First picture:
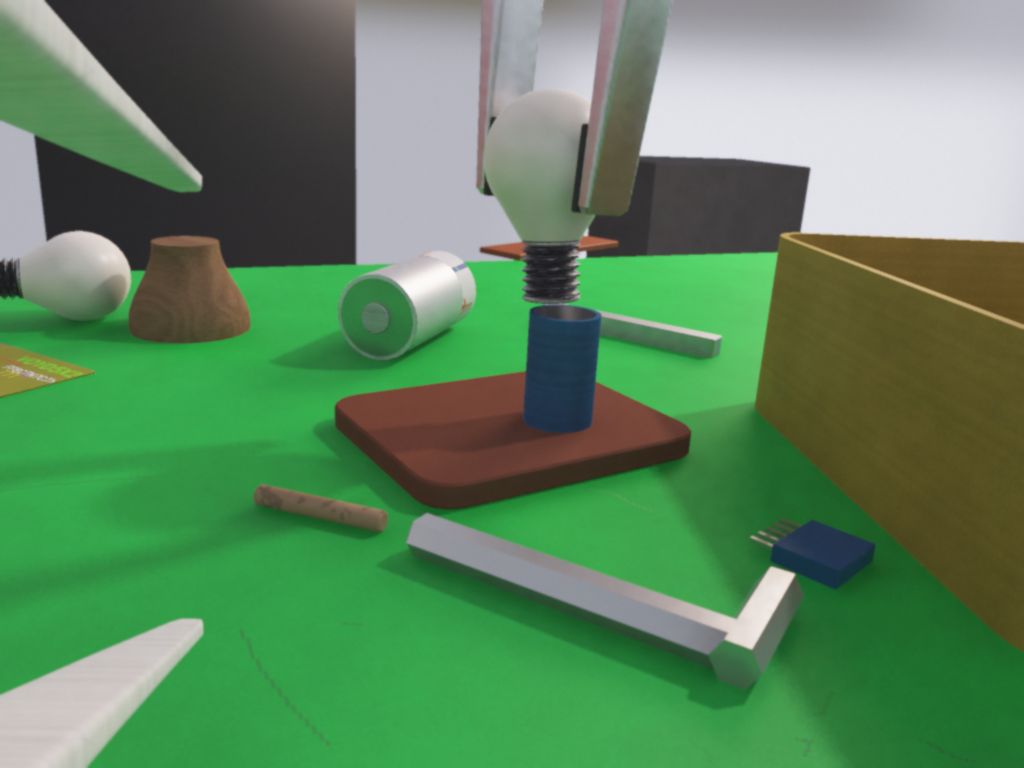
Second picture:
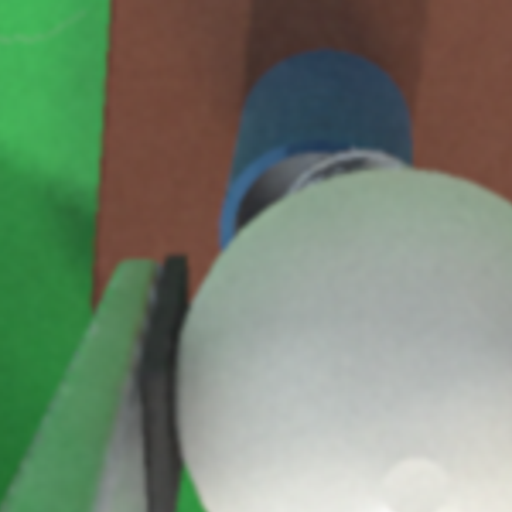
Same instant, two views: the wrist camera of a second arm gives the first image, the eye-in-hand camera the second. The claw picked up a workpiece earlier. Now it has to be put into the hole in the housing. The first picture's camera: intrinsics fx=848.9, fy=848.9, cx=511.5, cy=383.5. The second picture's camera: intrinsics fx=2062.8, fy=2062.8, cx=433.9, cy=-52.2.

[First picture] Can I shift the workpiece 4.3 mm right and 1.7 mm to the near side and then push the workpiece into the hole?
No. Tilt the workpiece's tail end 4° right and 3° to the near side, pivoting on its leading end. Then make that move, and guide it straight in.
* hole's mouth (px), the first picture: (565, 312)
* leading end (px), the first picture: (550, 299)
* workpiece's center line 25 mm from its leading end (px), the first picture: (550, 209)
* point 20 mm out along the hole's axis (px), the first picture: (570, 241)
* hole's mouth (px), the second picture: (317, 233)
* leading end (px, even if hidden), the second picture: (357, 225)
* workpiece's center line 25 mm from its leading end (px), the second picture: (379, 323)
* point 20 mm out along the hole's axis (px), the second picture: (311, 312)
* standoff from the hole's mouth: 3.1 mm
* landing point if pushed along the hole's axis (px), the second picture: (357, 213)
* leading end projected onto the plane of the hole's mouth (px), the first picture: (550, 310)

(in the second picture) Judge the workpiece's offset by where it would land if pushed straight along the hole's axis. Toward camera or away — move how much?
2.4 mm away from the camera.
